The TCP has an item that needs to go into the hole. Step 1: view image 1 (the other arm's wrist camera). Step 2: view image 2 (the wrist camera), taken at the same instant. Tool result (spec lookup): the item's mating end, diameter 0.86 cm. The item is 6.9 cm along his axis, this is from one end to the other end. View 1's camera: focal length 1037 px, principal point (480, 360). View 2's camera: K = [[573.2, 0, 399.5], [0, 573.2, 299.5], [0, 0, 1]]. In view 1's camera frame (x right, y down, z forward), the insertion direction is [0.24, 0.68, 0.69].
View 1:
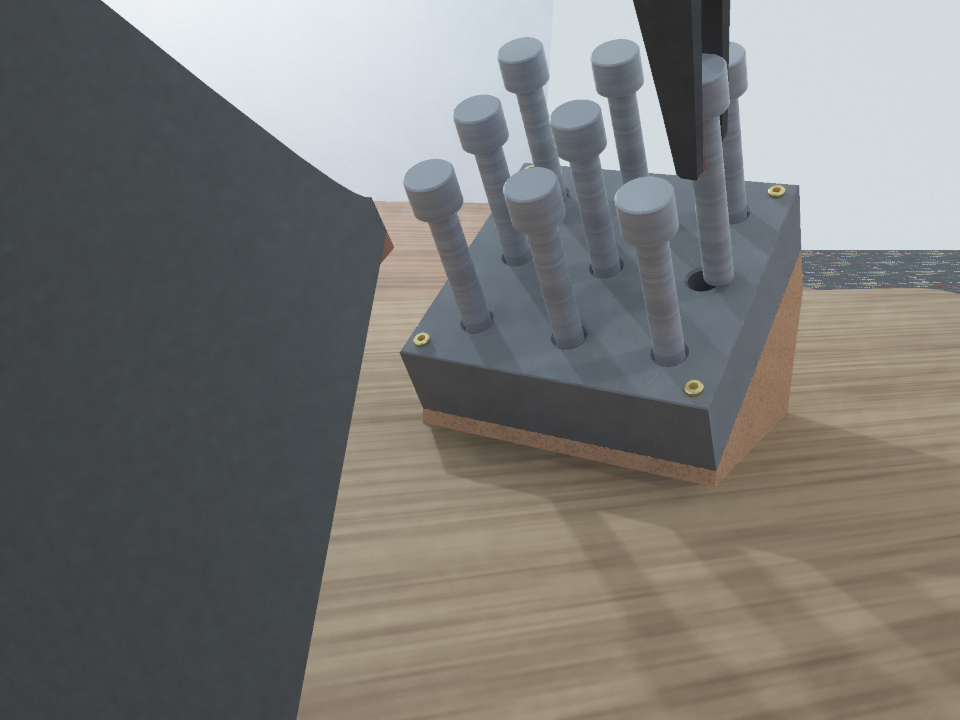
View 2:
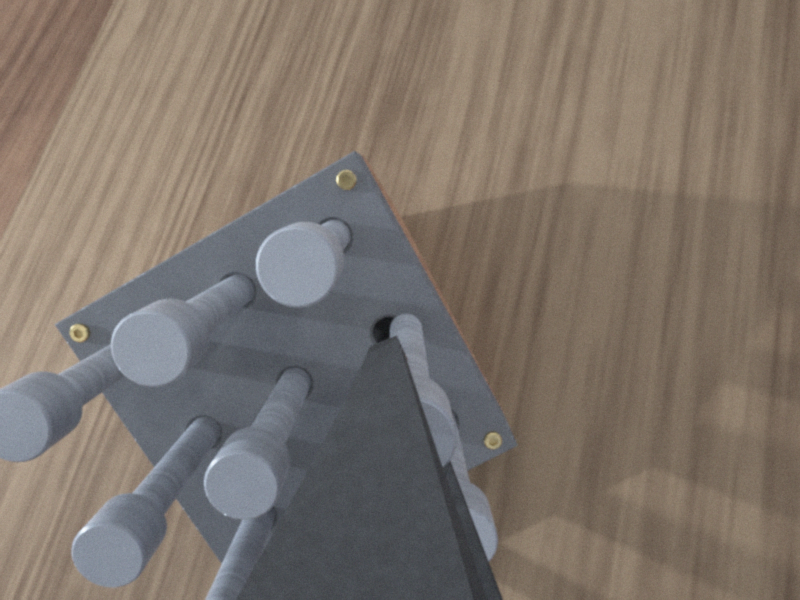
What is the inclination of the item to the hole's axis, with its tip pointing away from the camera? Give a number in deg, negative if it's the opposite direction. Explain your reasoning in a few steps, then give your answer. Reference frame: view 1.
Tip at (718, 278)
50 mm back along its center line: (703, 133)
If it were straight, that would be at (703, 133)
The difference has a component of 0.0 px towards the camera
At about 2.26 px/mm, that's 0.0 / 2.26 = 0.0 mm
Its tail end leans asin(0.0 / 50) = 0° that way
Answer: 0
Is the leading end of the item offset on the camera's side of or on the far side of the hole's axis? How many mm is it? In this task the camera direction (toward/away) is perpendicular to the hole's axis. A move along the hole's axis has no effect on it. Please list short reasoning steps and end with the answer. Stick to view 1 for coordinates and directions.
View 1: tip at (718, 278), hole at (702, 279)
View 2: tip at (406, 328), hole at (388, 333)
Let g be the gap along the axis, d the offset away from view 1's camera, and s the offset to the right in view 1
s ≈ 4.5 mm
In view 1 it looks -0.3 mm out along the axis: 0.74 g + 0.67 d - 0.01 s = -0.3
In view 2 it looks 4.6 mm across the axis (right is positive): -0.81 d + 0.58 s = 4.6
Solving: g = 1.9 mm, d = -2.5 mm
Answer: 2.5 mm to the camera's side
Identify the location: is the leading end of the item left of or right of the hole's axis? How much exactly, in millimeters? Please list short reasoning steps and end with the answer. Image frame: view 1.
Tip at (718, 278), hole at (702, 279)
Gap along the axis ≈ 1.8 mm
Pushed straight in, it lands at (719, 282)
Its miss has a component of 15.9 px right
Scale that way ≈ 3.53 px/mm
Offset = 15.9 / 3.53 = 4.5 mm
Answer: 4.5 mm right
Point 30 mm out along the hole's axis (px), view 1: (693, 198)
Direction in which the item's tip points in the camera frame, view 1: [0.24, 0.68, 0.69]
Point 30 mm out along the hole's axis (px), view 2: (386, 367)
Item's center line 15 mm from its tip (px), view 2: (406, 343)
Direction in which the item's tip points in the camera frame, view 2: [0.00, -0.20, 0.98]
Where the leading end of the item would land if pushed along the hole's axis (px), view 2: (406, 326)
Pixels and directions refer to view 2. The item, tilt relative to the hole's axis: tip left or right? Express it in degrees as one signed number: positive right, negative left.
0
